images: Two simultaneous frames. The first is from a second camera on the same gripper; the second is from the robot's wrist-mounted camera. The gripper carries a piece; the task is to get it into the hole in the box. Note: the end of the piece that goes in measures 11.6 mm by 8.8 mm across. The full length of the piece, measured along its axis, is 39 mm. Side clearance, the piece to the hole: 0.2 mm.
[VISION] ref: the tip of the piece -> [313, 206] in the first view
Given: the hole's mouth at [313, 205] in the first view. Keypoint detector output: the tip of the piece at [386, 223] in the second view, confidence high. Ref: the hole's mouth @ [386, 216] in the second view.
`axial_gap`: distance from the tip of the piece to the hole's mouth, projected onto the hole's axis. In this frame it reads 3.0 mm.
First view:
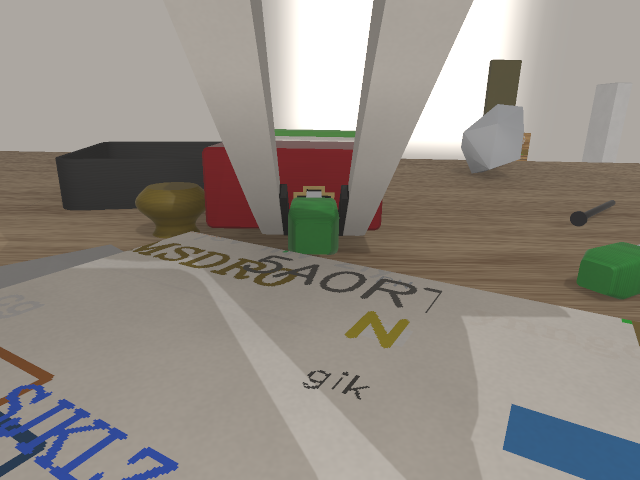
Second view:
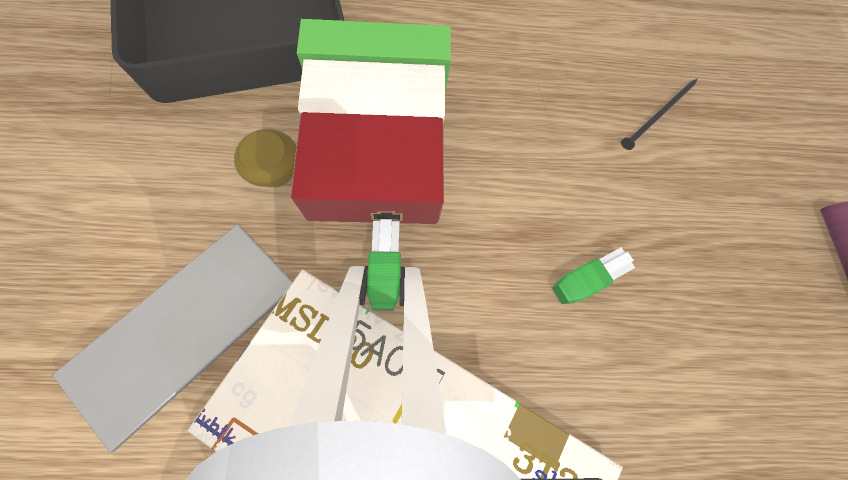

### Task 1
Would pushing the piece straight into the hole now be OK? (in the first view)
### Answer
Yes. It's lined up and straight, so push it straight in.
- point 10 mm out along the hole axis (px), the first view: [313, 211]
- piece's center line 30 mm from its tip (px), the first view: [313, 229]
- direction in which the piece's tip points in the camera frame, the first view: [-0.01, -0.29, 0.96]
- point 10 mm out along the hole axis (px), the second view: [386, 237]
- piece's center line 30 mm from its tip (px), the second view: [383, 288]
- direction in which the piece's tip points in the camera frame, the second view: [0.01, -0.96, 0.29]
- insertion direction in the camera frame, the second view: [0.01, -0.96, 0.29]
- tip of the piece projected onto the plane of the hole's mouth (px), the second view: [386, 216]
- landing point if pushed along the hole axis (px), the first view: [313, 205]
